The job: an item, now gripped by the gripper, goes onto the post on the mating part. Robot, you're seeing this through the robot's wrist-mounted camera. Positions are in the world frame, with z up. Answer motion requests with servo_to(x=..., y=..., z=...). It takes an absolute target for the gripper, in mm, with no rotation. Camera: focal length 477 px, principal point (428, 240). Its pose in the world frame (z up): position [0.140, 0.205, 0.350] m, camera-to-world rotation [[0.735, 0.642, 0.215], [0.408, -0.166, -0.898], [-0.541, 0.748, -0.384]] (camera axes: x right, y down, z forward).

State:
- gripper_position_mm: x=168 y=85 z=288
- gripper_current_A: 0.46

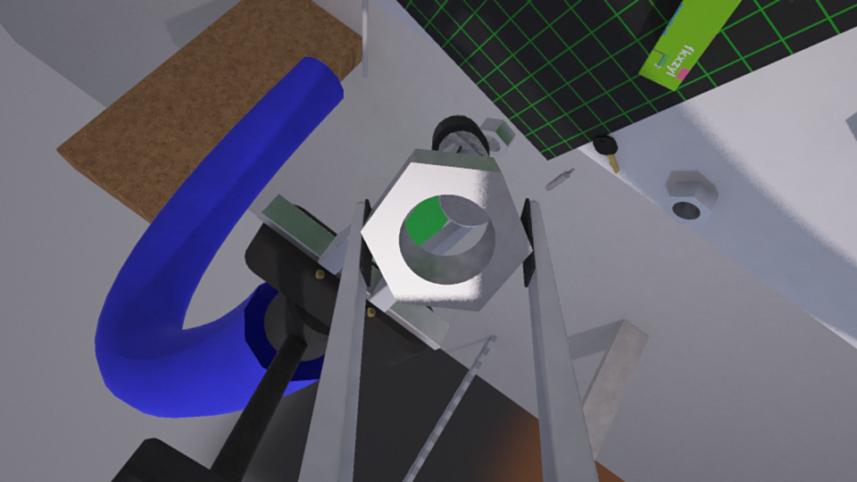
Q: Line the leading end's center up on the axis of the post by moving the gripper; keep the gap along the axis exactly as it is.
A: servo_to(x=175, y=89, z=283)
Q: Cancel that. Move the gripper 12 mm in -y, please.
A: servo_to(x=168, y=73, z=288)
